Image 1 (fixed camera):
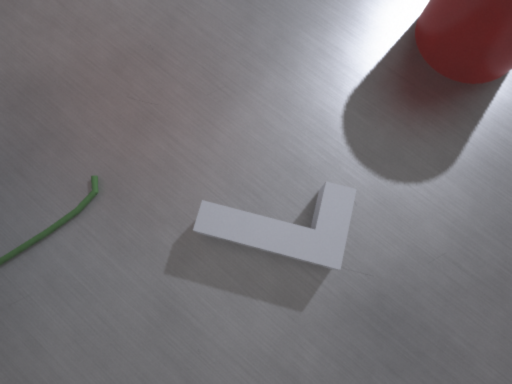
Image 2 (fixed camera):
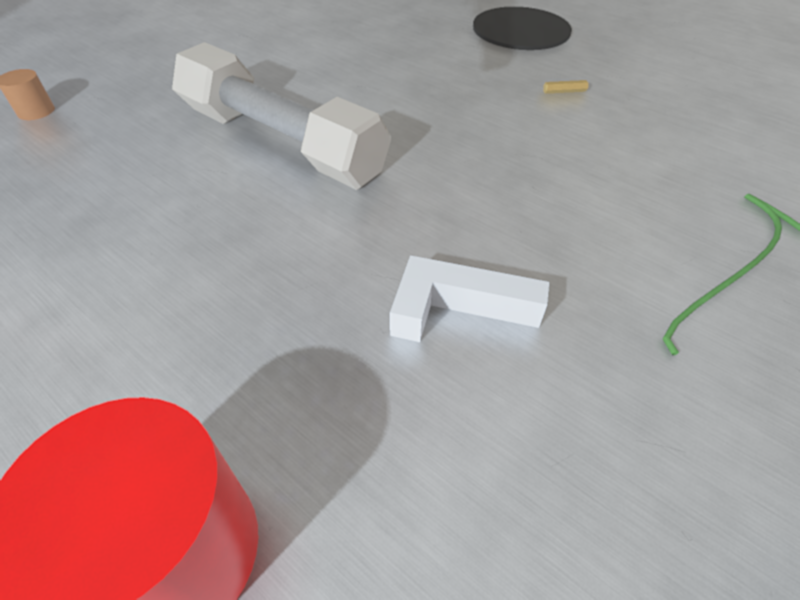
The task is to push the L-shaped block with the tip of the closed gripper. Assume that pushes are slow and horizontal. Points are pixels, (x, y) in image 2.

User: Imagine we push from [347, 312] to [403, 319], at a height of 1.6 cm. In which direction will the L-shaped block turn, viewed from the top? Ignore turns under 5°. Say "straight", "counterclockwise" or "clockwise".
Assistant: counterclockwise
